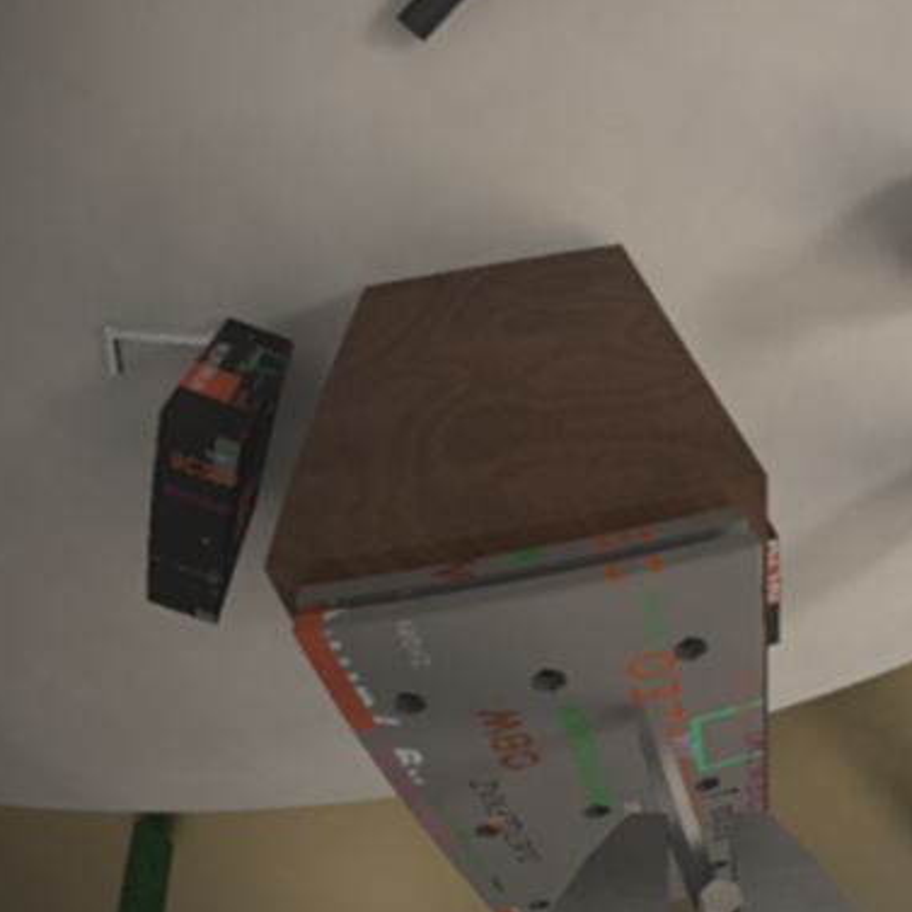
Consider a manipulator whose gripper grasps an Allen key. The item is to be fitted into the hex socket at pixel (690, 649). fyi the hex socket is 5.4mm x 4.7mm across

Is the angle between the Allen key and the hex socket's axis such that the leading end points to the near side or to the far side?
near side

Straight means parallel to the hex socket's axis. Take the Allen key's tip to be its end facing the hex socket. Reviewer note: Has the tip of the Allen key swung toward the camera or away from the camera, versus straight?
The tip has swung 3° toward the camera.

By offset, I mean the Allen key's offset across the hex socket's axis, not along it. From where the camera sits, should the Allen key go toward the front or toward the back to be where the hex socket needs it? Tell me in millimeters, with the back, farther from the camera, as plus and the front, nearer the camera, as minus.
-10.4 mm

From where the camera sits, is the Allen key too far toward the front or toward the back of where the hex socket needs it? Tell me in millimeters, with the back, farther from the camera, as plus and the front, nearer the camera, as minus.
+10.4 mm

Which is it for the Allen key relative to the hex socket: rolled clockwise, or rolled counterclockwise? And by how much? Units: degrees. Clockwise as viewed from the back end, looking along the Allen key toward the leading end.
clockwise, 5°

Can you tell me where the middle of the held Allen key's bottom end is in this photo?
(643, 710)

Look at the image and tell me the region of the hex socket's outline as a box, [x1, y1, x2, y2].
[673, 637, 707, 661]

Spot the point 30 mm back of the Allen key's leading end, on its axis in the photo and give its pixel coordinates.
(704, 895)

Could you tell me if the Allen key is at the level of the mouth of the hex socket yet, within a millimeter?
yes

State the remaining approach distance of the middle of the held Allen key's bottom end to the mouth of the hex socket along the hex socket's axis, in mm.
0.3 mm

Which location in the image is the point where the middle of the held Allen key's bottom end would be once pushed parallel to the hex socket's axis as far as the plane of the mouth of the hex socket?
(643, 709)
